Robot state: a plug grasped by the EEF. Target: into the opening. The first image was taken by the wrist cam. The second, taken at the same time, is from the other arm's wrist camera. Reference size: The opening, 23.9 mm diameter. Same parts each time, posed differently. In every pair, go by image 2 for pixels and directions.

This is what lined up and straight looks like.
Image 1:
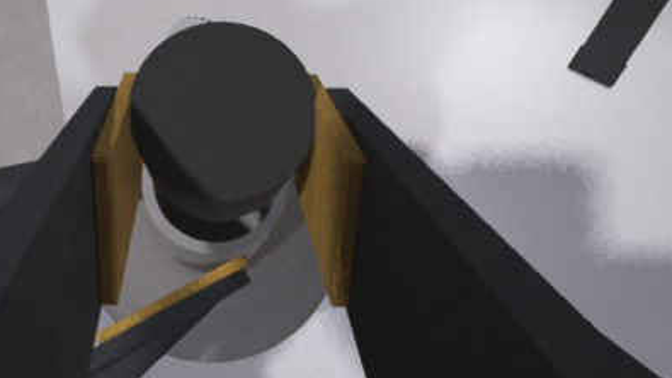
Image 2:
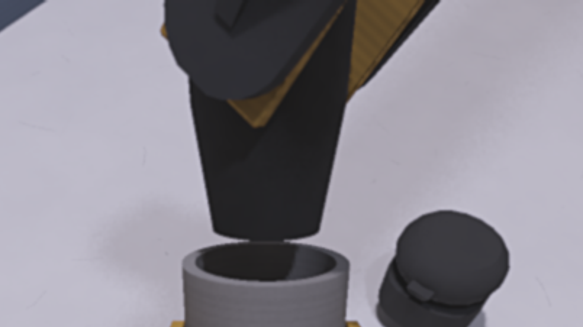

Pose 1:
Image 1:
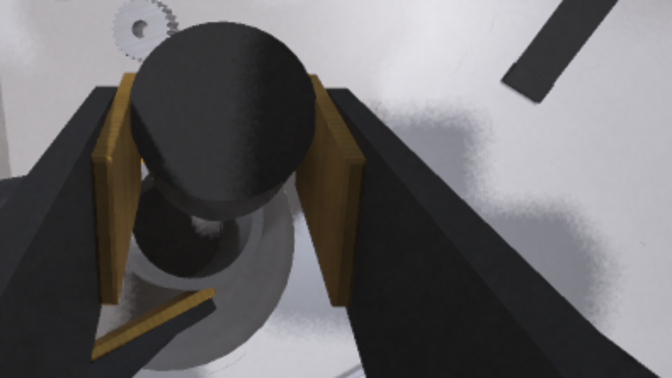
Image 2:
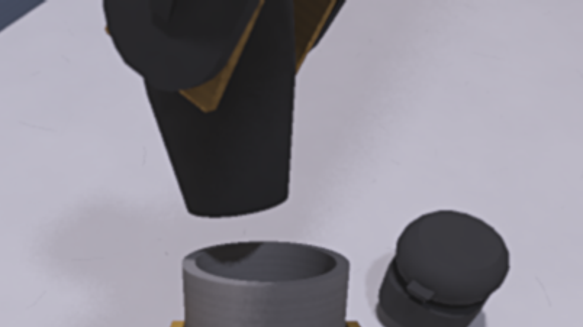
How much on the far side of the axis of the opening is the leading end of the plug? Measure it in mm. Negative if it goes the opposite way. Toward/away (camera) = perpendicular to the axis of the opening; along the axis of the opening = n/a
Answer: 6.1

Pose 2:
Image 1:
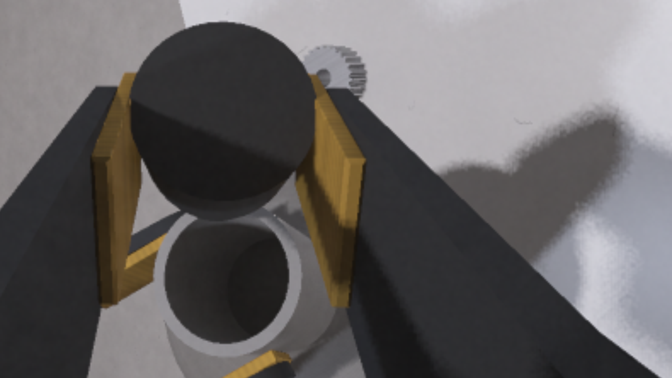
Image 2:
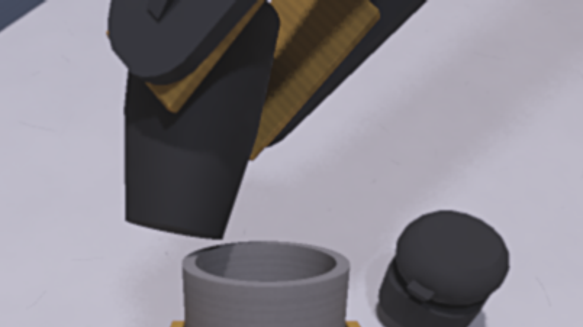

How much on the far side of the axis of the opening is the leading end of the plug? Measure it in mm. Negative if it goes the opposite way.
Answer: 9.0
